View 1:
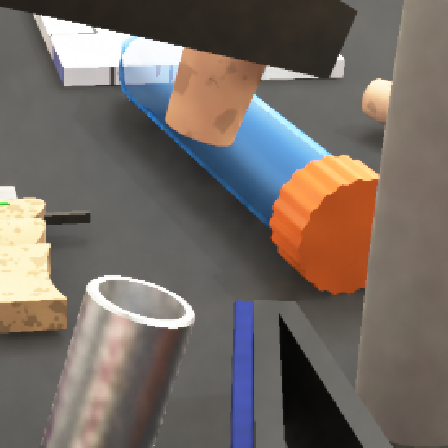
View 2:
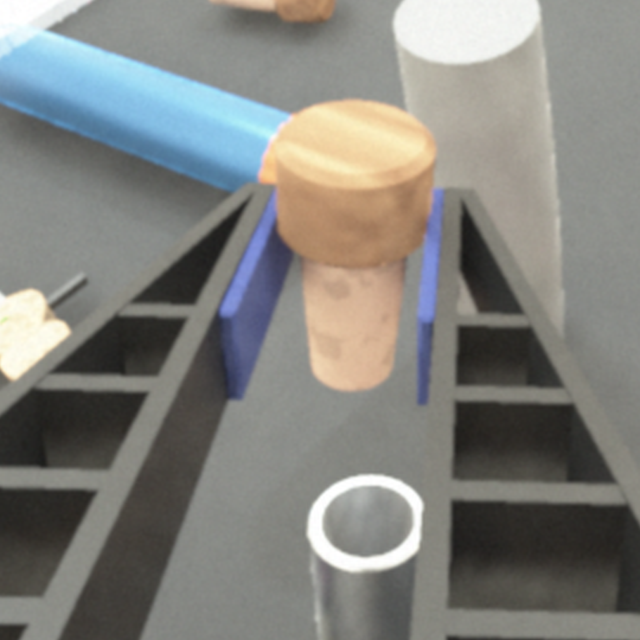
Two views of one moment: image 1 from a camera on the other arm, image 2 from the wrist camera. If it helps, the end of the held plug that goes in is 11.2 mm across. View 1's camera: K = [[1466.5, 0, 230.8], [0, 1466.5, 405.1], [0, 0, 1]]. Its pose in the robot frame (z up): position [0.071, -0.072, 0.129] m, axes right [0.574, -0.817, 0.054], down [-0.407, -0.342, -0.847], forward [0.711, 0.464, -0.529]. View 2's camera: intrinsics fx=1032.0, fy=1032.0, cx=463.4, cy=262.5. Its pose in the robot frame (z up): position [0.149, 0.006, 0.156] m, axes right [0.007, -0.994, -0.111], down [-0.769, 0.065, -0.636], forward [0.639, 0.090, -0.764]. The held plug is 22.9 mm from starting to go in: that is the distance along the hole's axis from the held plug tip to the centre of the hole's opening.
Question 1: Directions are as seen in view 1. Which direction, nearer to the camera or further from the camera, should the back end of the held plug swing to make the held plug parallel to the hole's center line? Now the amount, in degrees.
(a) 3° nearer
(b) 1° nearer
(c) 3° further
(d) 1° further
c
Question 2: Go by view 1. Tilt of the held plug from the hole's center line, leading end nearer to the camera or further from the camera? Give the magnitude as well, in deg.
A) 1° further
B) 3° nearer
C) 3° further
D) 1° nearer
C
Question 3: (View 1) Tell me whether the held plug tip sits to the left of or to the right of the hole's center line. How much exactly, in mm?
Right, 0.6 mm
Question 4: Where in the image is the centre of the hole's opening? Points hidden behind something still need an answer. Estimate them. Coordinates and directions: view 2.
(368, 519)
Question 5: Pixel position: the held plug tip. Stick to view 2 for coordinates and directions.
(352, 362)
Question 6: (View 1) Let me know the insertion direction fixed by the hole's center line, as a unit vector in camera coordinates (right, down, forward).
[-0.30, 0.87, 0.39]
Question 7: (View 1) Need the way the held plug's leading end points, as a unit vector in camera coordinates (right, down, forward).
[-0.33, 0.84, 0.43]
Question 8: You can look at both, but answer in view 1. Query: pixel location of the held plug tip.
(199, 130)
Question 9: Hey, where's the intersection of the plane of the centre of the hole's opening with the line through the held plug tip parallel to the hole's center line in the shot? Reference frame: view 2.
(359, 497)
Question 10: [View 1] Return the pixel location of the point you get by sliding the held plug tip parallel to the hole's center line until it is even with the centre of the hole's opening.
(149, 291)
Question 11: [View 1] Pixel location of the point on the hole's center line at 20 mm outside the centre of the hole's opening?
(186, 157)
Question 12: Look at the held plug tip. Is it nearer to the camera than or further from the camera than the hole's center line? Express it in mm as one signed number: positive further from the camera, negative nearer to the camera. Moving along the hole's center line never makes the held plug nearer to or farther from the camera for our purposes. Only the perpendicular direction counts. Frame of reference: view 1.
3.8
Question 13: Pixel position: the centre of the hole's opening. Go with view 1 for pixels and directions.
(142, 299)
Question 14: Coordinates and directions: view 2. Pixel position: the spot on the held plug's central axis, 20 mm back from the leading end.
(354, 219)
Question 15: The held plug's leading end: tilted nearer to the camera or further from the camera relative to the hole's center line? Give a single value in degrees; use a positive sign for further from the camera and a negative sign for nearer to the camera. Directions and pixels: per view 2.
2
